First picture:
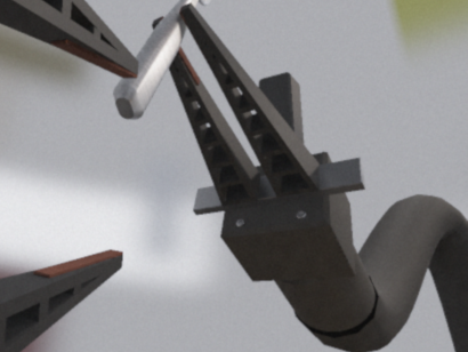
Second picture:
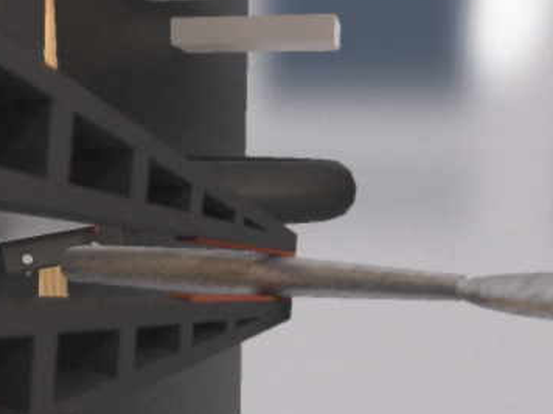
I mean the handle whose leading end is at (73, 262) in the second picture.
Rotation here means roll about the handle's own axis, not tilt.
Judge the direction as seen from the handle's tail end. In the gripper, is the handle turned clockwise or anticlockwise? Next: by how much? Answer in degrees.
12.1 degrees anticlockwise
